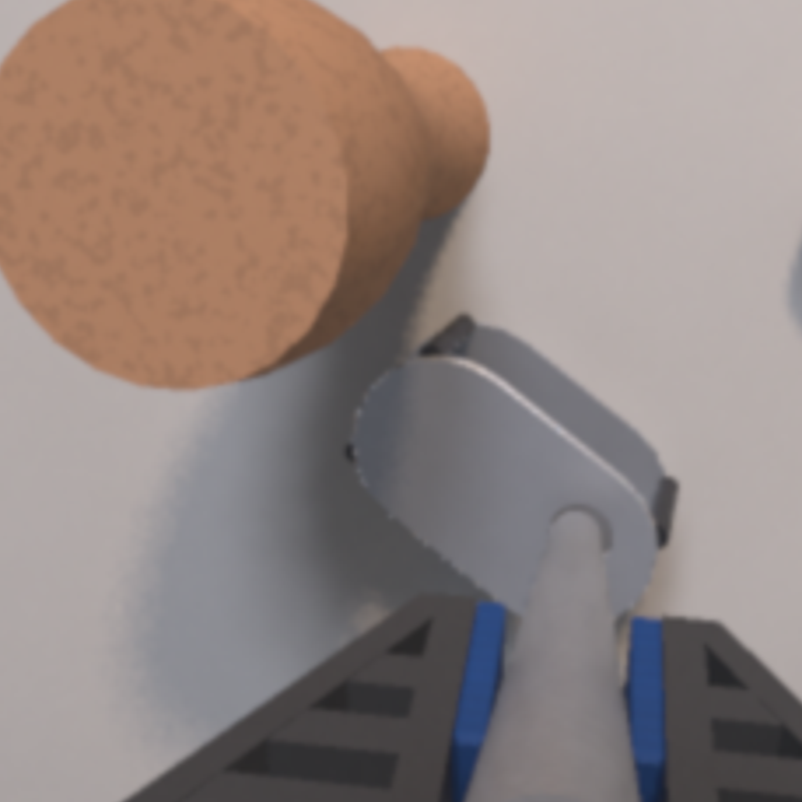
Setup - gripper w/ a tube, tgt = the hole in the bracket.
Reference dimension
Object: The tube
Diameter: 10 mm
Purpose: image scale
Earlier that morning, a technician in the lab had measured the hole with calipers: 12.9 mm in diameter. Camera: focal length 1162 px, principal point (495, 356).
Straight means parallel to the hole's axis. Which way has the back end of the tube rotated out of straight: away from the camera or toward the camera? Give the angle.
Toward the camera, 19°
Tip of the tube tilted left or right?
Left
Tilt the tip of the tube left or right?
Right
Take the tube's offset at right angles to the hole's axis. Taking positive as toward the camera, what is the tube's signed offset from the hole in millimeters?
+2.0 mm
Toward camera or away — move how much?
2.0 mm away from the camera.
